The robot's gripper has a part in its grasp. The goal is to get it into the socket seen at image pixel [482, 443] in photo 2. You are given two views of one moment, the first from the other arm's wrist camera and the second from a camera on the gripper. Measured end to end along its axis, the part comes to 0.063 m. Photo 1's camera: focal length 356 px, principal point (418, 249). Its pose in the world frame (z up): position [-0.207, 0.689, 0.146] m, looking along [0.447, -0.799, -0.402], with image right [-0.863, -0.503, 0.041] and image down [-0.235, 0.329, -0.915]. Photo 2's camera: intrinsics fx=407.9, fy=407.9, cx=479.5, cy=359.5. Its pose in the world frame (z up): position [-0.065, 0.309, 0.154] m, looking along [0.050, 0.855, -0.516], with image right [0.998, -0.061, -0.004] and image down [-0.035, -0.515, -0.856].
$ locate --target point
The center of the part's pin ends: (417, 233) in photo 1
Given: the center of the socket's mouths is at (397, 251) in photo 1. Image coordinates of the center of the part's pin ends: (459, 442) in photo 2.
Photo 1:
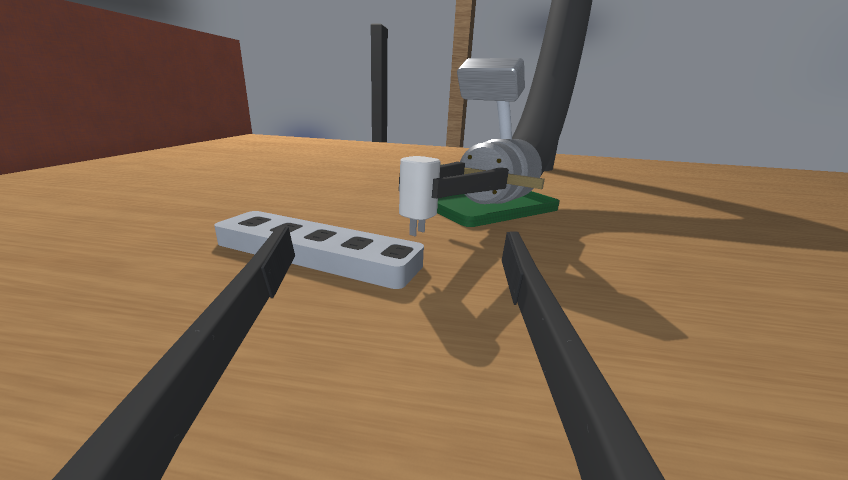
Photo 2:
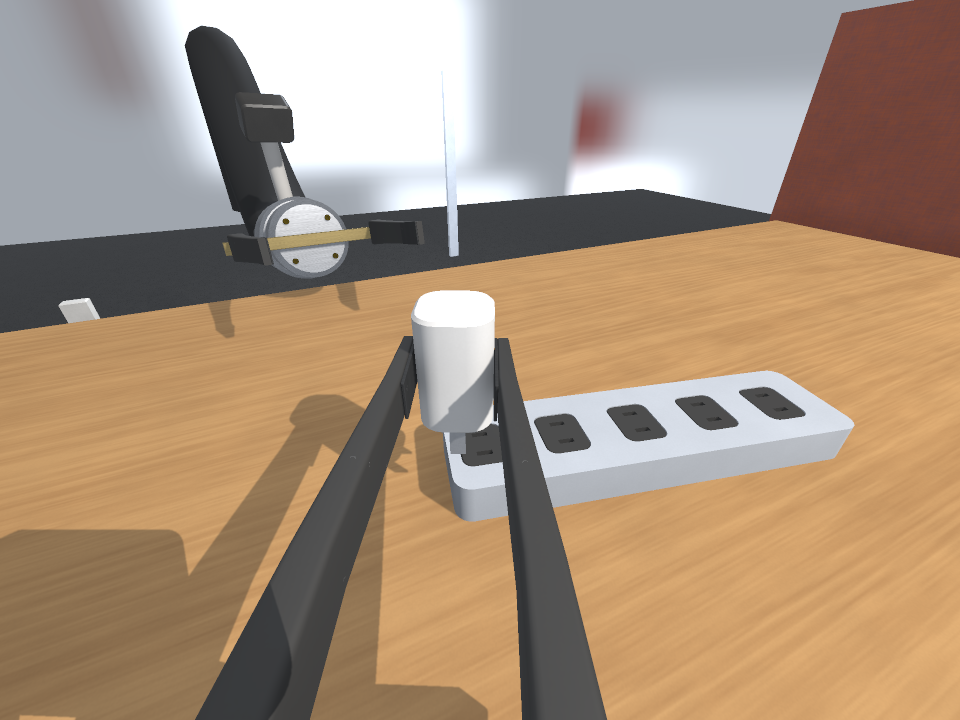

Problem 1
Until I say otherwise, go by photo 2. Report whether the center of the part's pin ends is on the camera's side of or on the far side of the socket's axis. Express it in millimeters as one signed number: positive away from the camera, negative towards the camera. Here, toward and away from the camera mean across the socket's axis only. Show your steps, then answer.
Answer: Photo 2: bottom at (459, 442), socket at (482, 443)
Photo 1: bottom at (417, 233), socket at (397, 251)
Let g be the gap along the axis, d the offset away from photo 2's camera, and s the offset to the right in photo 2
s ≈ -10.2 mm
In photo 2 it looks 0.3 mm out along the axis: 0.74 g + 0.68 d + 0.02 s = 0.3
In photo 1 it looks 15.4 mm out along the axis: 0.91 g - 0.34 d + 0.23 s = 15.4
Solving: g = 14.1 mm, d = -14.6 mm
Final answer: -14.6
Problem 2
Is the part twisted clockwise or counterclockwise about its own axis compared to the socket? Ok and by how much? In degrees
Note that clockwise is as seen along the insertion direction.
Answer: clockwise, 13 deg
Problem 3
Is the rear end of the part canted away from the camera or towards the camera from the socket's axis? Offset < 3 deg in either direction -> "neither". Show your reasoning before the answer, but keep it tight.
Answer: Bottom at (459, 442)
50 mm back along its center line: (455, 339)
If it were straight, that would be at (455, 338)
The difference has a component of 0.7 px towards the camera
At about 1.31 px/mm, that's 0.7 / 1.31 = 0.5 mm
Its rear end leans asin(0.5 / 50) = 1° that way, so its bottom points away from the camera
Final answer: neither
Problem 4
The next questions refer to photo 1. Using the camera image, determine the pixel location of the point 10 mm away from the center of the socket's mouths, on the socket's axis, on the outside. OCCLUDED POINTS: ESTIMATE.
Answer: (397, 240)
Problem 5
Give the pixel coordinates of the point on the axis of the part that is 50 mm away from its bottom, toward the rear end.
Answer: (419, 175)
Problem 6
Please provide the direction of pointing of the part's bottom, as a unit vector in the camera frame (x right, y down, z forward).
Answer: [-0.05, 0.92, 0.39]
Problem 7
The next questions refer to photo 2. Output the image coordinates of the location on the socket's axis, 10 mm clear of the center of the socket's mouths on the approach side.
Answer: (482, 427)
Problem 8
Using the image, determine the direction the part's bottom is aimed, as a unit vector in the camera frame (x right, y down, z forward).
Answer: [0.00, 0.85, 0.53]
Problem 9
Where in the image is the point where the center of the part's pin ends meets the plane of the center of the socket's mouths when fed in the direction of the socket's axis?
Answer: (460, 466)
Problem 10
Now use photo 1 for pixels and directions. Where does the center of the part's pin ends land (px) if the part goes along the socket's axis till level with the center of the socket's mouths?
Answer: (416, 248)
